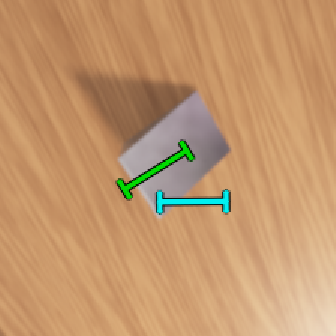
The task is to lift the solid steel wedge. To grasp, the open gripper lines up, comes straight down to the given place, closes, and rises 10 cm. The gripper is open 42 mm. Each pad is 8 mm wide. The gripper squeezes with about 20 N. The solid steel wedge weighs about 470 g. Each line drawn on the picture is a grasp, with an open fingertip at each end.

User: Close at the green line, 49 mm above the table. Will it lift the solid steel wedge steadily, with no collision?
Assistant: No.
